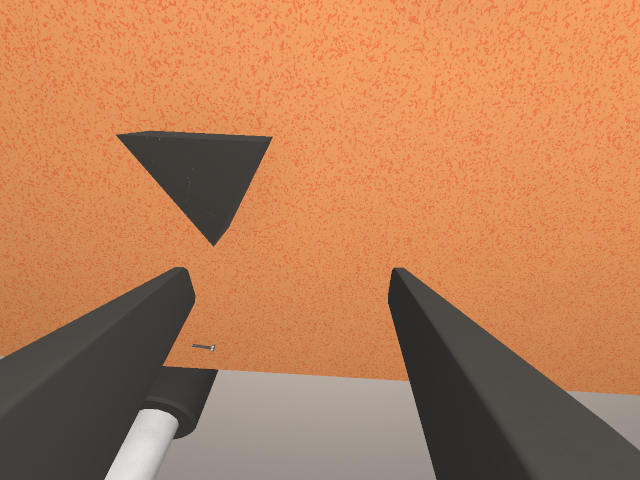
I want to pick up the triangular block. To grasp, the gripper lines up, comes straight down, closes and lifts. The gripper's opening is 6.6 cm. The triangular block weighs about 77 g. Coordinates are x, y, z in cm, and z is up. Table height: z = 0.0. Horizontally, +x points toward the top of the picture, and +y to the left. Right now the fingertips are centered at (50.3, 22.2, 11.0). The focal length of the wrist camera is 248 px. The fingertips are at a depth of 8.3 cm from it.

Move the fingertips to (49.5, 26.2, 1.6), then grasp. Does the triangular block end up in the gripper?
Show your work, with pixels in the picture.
Open fingertips: (199, 206) and (296, 206)
Their height above the table: 1.6 cm
Way in: a finger hits the triangular block at (187, 207).
Answer: No.
